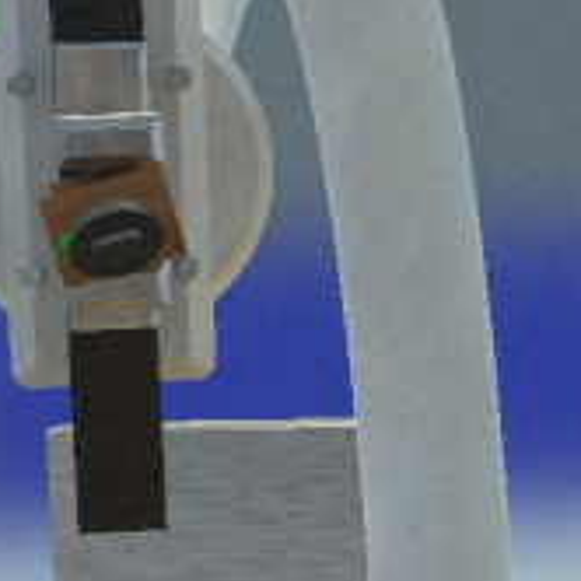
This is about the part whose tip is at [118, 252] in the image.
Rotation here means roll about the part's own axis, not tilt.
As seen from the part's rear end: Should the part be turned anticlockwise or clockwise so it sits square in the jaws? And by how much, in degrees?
14° anticlockwise
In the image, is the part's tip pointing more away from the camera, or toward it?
toward
